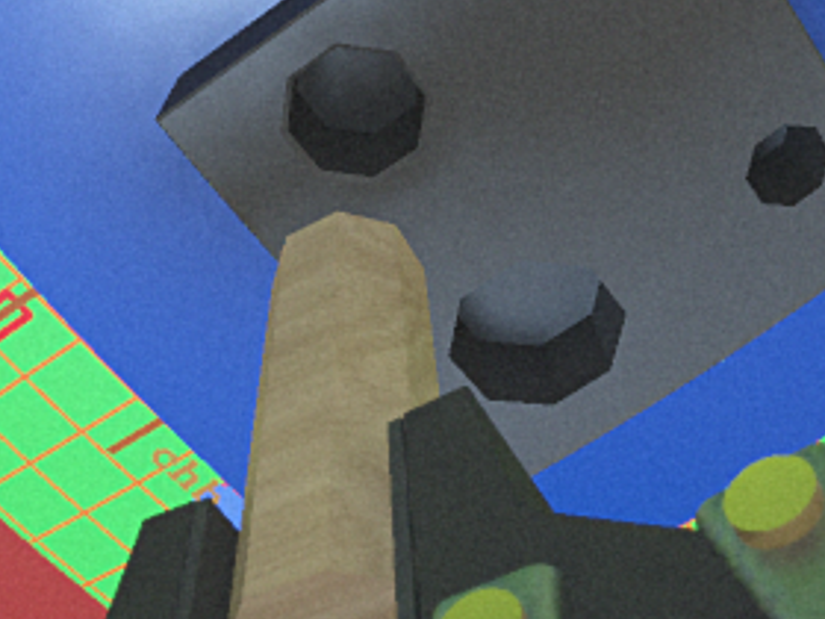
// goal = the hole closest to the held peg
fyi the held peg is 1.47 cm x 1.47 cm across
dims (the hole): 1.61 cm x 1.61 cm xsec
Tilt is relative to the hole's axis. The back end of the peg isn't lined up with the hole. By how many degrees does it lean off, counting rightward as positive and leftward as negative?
+2°

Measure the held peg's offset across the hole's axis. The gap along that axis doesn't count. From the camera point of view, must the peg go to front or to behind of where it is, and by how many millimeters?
To front, 10 mm

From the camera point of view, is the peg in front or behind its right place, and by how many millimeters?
Behind, 10 mm
